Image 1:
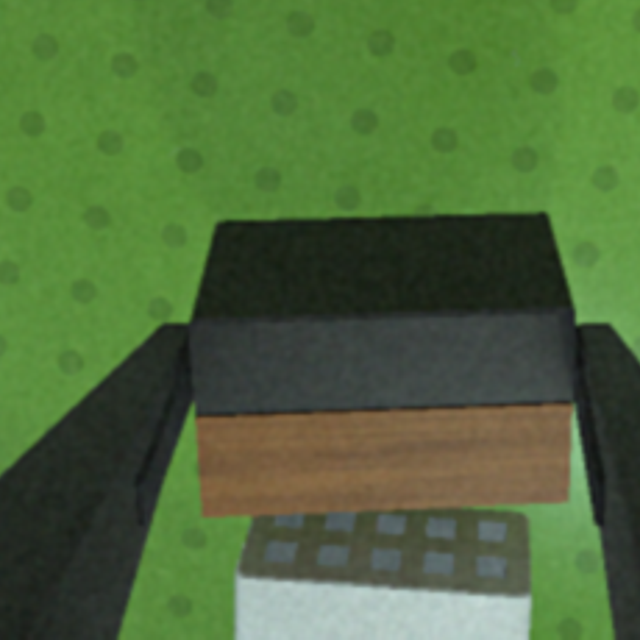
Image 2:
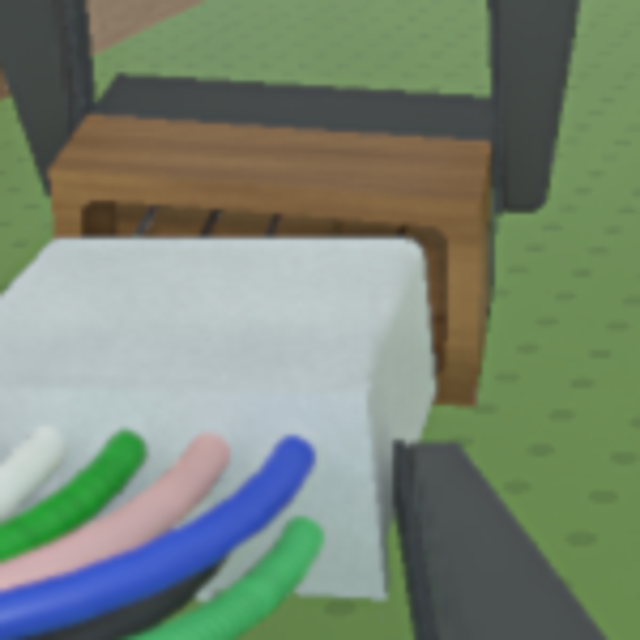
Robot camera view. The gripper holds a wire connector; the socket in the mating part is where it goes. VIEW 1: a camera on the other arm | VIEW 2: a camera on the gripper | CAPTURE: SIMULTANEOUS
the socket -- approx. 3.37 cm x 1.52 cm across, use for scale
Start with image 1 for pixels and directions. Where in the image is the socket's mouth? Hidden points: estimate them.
(386, 444)
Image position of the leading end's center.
(388, 541)
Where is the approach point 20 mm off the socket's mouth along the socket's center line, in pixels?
(388, 583)
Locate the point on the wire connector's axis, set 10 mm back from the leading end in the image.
(385, 616)
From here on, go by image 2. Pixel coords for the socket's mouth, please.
(261, 288)
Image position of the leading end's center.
(236, 318)
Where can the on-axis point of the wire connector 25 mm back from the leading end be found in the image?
(149, 461)
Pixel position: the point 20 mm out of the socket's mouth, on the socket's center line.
(214, 408)
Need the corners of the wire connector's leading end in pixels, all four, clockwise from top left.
(45, 238), (422, 238), (436, 402), (65, 392)
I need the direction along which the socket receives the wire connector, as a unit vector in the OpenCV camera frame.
[0.23, -0.32, 0.92]
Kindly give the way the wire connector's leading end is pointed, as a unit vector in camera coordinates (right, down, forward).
[0.28, -0.22, 0.93]
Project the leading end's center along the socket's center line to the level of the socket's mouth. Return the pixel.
(261, 258)
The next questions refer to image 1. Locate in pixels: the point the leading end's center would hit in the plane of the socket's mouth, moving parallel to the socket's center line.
(387, 462)
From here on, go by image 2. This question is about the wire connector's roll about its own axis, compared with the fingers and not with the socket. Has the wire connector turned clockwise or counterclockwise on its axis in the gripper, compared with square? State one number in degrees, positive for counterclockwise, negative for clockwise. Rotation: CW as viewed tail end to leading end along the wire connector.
5.1
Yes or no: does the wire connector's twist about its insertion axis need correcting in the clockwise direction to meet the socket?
Yes
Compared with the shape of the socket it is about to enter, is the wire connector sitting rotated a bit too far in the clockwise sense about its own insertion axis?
No
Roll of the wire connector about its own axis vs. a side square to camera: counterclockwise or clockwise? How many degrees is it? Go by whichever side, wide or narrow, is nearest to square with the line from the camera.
counterclockwise, 34.7 degrees
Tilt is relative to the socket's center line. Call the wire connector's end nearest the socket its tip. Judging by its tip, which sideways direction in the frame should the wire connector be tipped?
Left
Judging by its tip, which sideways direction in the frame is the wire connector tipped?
Right
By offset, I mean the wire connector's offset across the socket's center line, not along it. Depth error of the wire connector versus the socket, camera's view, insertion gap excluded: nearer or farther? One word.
nearer
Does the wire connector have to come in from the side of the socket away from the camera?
No
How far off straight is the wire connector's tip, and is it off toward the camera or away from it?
4.0°, away from the camera
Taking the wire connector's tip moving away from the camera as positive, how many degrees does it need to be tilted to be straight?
-4.0°
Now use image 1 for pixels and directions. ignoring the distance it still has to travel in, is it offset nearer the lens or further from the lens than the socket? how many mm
nearer the lens, 3.0 mm
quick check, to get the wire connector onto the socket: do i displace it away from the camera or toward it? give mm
away from the camera, 3.0 mm
